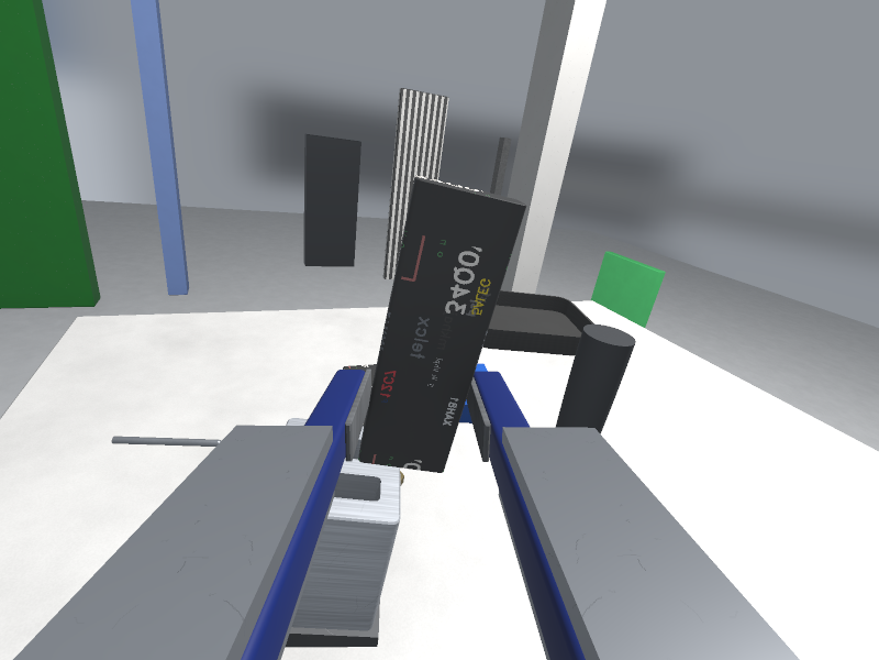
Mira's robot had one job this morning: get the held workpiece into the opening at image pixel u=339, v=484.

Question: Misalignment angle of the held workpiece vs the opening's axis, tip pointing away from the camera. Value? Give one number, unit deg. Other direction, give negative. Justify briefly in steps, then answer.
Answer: If it were straight, the held workpiece would be seen about 49° from end-on
It's seen about 49° from end-on
Its back end leans 49 - 49 = 0°
Answer: 0

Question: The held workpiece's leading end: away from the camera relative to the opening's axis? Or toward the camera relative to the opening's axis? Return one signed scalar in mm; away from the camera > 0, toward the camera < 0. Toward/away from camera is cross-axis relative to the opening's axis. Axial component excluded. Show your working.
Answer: Tip at (401, 456), opening at (339, 484)
Gap along the axis ≈ 20.3 mm
Pushed straight in, it lands at (390, 502)
Its miss has a component of 8.8 px toward the camera
Scale that way ≈ 2.22 px/mm
Offset = 8.8 / 2.22 = 4.0 mm
Answer: -4.0

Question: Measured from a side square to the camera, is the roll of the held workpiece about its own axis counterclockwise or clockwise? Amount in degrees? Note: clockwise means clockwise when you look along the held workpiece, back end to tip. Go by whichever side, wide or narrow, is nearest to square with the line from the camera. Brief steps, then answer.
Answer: Across its tip, its midline runs from (359, 451) to (442, 462)
Square to the camera, that would run from (360, 446) to (442, 467)
So it's rolled about 10° counterclockwise
Answer: Counterclockwise, 10°

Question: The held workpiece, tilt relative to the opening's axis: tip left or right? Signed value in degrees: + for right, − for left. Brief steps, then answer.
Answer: Tip at (401, 456)
50 mm back along its center line: (436, 320)
If it were straight, that would be at (434, 319)
The difference has a component of 2.4 px right
At about 3.53 px/mm, that's 2.4 / 3.53 = 0.7 mm
Its back end leans asin(0.7 / 50) = 1° that way, so its tip points left
Answer: -1

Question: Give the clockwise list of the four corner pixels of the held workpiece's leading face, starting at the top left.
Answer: (360, 440), (441, 451), (444, 474), (357, 462)

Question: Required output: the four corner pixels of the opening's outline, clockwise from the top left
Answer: (301, 468), (381, 477), (380, 501), (294, 493)

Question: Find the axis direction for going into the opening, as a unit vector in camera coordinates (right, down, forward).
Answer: [-0.22, 0.90, 0.39]

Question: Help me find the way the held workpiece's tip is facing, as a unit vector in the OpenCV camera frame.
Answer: [-0.23, 0.89, 0.39]
